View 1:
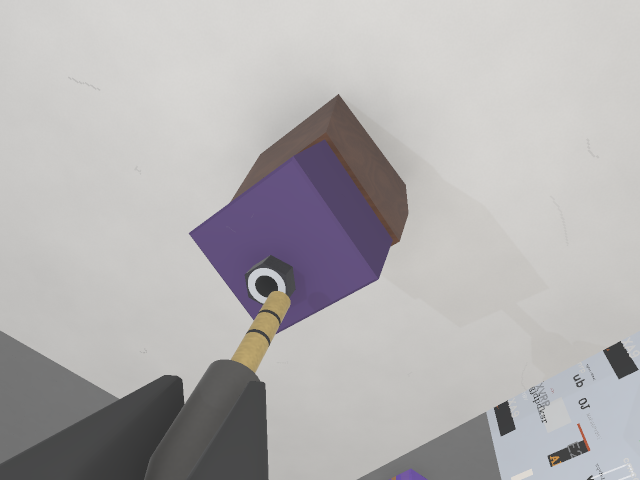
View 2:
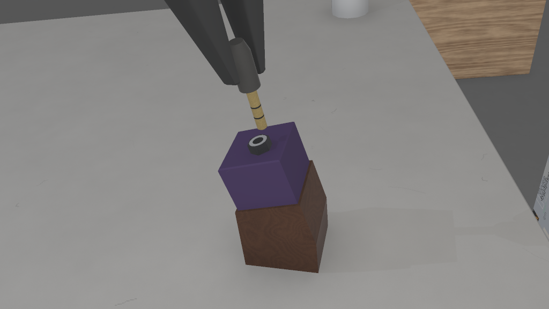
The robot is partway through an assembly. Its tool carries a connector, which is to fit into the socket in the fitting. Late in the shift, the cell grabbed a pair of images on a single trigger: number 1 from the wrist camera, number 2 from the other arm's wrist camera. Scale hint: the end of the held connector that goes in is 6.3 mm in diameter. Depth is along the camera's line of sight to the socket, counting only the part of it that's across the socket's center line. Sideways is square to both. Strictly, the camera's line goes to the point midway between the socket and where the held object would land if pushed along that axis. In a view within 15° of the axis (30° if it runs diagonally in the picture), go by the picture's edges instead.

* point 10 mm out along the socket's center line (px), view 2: (252, 127)
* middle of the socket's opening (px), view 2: (257, 140)
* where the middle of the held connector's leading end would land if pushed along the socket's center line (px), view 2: (265, 135)
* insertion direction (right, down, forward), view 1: [0.27, -0.34, 0.90]
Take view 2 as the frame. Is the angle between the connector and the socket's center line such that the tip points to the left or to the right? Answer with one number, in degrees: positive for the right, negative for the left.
-4.6
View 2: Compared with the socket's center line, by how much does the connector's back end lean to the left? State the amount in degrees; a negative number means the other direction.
-4.6
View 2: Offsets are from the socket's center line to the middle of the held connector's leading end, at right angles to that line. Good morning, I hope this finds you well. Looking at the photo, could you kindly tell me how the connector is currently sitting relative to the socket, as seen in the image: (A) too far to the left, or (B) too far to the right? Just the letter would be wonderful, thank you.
B
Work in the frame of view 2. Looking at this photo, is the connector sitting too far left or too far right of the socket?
It's sitting too far right.
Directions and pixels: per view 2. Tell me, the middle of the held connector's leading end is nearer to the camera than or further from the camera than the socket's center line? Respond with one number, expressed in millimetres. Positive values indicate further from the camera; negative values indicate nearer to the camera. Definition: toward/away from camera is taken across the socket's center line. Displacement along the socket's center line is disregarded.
2.7
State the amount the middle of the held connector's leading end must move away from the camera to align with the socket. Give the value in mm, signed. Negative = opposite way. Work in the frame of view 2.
-2.7
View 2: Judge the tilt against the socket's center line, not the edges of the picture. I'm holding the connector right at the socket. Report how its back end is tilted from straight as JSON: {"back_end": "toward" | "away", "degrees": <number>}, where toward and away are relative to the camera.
{"back_end": "toward", "degrees": 8.9}
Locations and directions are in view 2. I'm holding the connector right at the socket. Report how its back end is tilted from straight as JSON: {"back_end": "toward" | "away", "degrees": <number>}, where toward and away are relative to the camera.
{"back_end": "toward", "degrees": 8.9}
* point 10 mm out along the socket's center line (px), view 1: (252, 302)
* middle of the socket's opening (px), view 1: (266, 286)
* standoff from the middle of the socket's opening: 5.4 mm
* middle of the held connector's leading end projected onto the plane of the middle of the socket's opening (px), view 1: (287, 289)
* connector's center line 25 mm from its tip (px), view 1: (243, 364)
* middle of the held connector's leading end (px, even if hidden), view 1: (280, 298)
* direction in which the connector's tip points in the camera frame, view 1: [0.26, -0.49, 0.83]
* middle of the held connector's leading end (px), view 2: (262, 127)
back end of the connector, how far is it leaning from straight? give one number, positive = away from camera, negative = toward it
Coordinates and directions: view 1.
+8.1°
